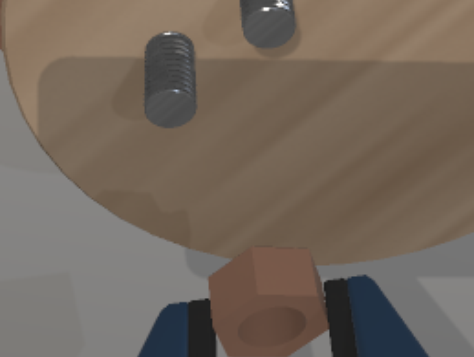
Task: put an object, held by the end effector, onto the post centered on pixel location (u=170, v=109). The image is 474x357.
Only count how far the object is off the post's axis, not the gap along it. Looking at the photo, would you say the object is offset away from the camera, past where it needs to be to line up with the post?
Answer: No
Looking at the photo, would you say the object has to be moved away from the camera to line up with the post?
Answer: Yes
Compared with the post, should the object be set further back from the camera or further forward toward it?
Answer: Further back
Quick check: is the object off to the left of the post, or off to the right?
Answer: It's off to the right.
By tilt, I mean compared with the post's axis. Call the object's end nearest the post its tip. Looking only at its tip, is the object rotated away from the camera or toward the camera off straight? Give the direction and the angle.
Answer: Toward the camera, 6°
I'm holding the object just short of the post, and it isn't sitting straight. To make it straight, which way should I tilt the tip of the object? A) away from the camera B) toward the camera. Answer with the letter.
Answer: A
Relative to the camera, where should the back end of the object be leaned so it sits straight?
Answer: Toward the camera
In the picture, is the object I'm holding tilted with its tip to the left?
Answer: Yes
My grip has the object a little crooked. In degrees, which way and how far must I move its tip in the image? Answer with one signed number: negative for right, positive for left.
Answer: -3°
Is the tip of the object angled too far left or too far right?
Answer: Too far left
